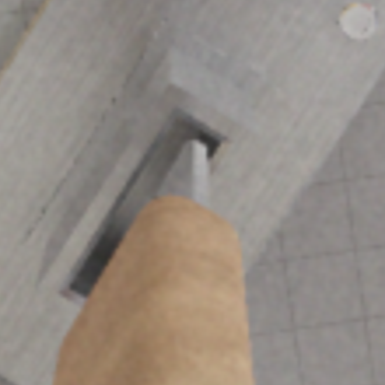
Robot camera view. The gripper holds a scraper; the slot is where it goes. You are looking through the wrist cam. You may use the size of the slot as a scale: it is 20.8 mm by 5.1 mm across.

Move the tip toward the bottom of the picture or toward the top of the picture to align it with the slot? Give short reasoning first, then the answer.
Tip at (156, 200), slot at (144, 217)
Gap along the axis ≈ 0.2 mm
Pushed straight in, it lands at (156, 199)
Its miss has a component of 17.8 px toward the top of the picture
Scale that way ≈ 9.83 px/mm
Offset = 17.8 / 9.83 = 1.8 mm
Answer: Down
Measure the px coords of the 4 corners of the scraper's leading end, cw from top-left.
(187, 140), (194, 144), (124, 259), (118, 255)
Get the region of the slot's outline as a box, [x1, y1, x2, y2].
[67, 117, 222, 316]
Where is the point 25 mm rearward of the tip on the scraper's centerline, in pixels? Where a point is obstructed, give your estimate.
(151, 265)
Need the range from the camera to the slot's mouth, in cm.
21.3 cm
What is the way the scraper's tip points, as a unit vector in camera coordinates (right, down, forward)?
[0.00, -0.17, 0.99]
